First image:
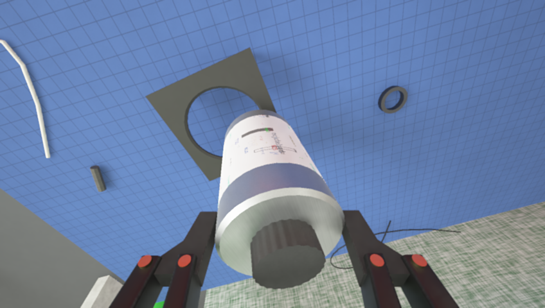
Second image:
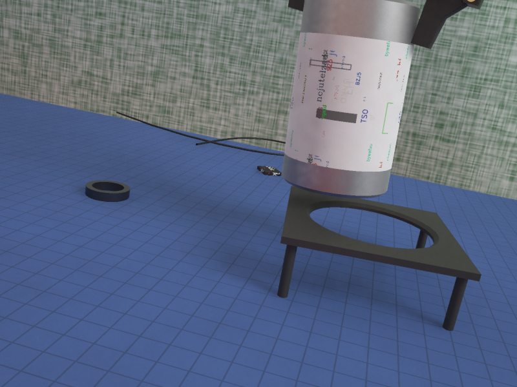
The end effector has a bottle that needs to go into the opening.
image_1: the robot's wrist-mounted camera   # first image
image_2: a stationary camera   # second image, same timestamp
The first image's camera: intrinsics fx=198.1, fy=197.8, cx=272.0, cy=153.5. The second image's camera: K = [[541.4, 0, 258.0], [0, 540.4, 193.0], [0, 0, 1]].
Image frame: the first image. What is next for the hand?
Tilt the bottle's back end 3 deg to the left, pivoting on its leading end. Move the bottle 29 mm to the left and 7 mm nearer to the camera. Then slide it straight in.
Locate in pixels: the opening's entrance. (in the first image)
[226, 127]
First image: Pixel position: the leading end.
[259, 142]
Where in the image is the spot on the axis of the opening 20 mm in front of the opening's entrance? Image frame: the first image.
[224, 136]
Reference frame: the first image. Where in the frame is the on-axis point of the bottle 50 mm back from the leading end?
[267, 176]
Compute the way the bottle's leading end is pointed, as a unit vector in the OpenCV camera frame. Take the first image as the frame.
[-0.16, -0.50, 0.85]
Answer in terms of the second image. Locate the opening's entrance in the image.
[371, 222]
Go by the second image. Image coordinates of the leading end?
[333, 184]
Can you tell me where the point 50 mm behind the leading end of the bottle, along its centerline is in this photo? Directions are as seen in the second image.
[347, 94]
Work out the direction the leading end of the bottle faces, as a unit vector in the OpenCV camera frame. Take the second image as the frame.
[-0.12, 0.96, 0.25]
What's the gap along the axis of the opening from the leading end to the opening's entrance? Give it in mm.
12 mm
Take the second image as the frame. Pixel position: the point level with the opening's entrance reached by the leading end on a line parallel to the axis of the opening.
[329, 203]
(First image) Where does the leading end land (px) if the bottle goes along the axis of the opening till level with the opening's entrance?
[259, 136]
